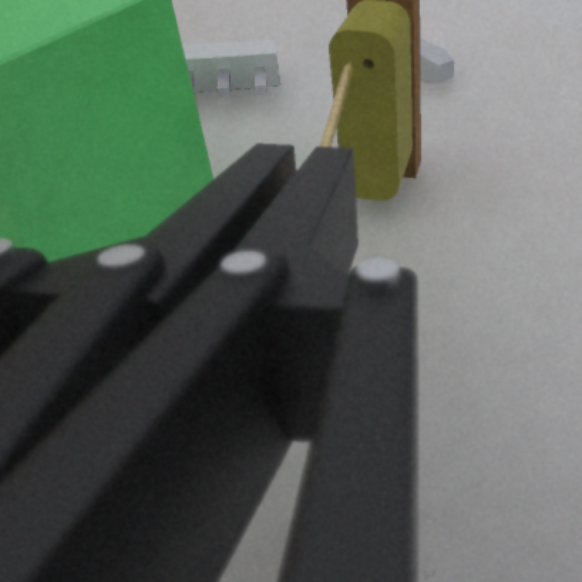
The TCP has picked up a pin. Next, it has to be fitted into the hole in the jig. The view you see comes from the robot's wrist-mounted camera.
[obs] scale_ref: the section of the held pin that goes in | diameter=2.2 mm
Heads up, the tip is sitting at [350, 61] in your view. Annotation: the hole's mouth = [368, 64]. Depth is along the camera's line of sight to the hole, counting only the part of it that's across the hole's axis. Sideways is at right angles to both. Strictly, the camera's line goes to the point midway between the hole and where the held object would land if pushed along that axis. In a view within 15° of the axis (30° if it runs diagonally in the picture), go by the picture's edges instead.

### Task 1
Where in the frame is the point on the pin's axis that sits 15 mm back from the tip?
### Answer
[337, 104]
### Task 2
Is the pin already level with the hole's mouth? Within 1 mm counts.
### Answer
no
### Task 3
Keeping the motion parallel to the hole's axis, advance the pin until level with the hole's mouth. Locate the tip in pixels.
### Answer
[354, 54]
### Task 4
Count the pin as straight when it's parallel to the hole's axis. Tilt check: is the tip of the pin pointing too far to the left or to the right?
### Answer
left
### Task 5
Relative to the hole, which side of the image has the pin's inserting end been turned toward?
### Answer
Left
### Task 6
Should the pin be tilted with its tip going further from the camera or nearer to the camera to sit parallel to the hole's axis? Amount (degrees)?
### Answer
11° further
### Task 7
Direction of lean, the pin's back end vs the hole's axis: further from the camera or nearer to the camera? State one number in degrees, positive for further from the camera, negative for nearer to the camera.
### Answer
11
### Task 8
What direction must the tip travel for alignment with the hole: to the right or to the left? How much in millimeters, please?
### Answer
4 mm right
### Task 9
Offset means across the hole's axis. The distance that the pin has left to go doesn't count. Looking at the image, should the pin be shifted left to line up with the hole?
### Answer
No
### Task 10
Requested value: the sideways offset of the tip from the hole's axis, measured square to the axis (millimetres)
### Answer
4
